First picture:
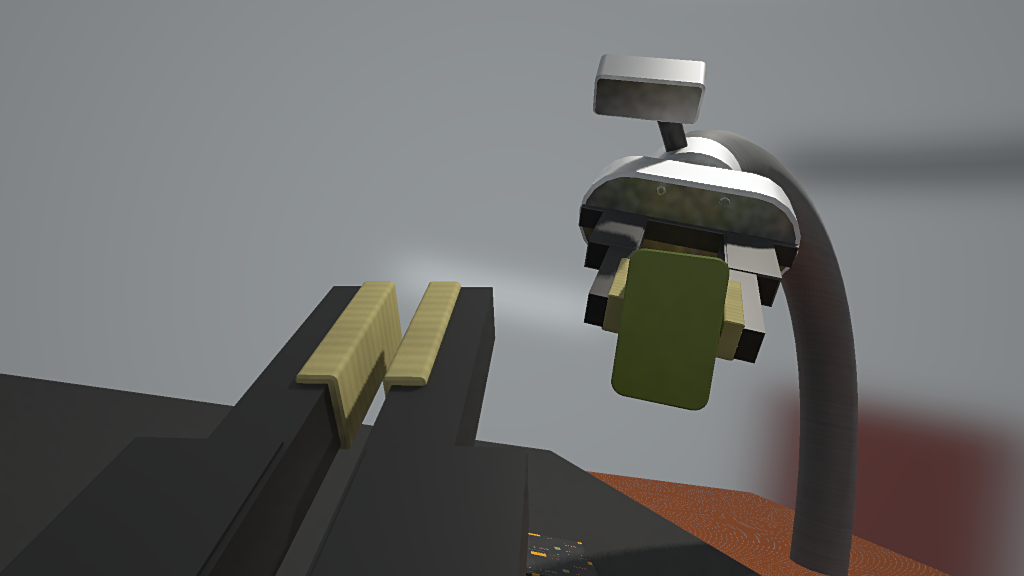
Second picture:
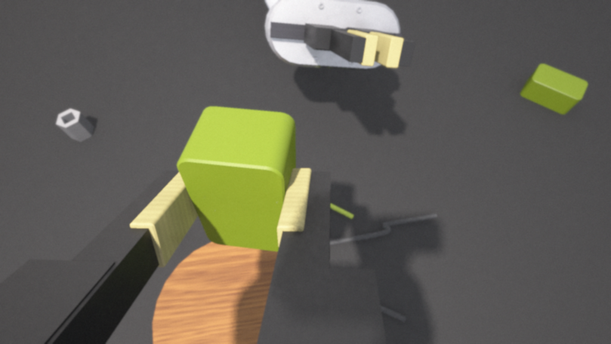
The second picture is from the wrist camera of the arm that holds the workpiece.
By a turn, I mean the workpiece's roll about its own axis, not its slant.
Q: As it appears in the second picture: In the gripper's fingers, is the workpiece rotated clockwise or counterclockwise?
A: clockwise
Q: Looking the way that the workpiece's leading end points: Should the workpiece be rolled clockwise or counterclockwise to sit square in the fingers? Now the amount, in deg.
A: 4 deg counterclockwise
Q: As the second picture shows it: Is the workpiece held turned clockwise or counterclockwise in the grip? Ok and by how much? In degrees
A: 4 deg clockwise
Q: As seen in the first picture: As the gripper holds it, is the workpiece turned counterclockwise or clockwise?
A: counterclockwise
